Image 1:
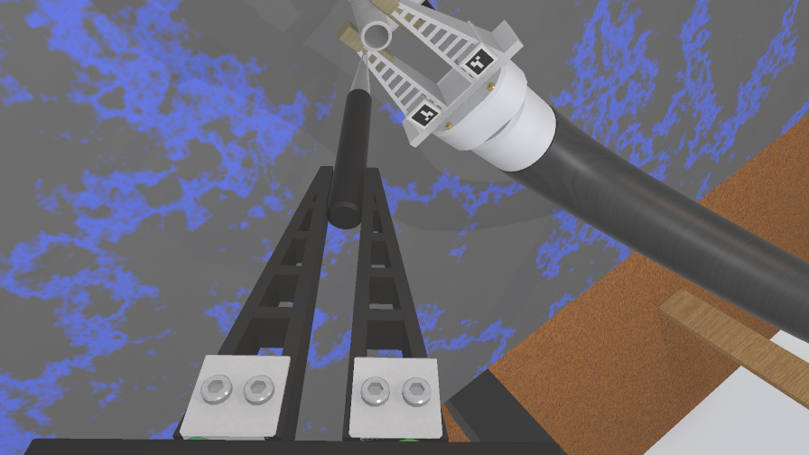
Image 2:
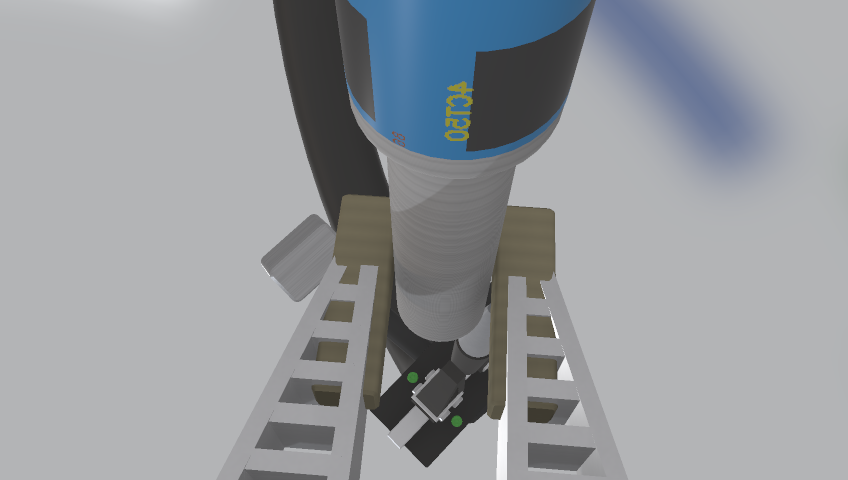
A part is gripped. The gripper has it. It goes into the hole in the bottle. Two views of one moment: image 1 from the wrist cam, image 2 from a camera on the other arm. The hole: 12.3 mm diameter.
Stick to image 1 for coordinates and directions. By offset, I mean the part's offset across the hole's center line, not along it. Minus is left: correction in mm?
7.6 mm

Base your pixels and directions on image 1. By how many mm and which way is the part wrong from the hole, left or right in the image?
7.6 mm left

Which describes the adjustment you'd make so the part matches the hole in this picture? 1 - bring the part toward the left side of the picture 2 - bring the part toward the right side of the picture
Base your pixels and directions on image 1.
2

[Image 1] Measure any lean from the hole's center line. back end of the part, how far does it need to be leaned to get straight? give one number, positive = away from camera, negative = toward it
+11°

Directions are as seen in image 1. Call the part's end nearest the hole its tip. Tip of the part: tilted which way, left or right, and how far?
8° to the right

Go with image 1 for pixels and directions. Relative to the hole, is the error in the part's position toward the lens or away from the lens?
Away from the lens

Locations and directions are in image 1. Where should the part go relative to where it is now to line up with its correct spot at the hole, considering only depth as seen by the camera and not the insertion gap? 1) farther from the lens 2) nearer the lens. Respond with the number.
2
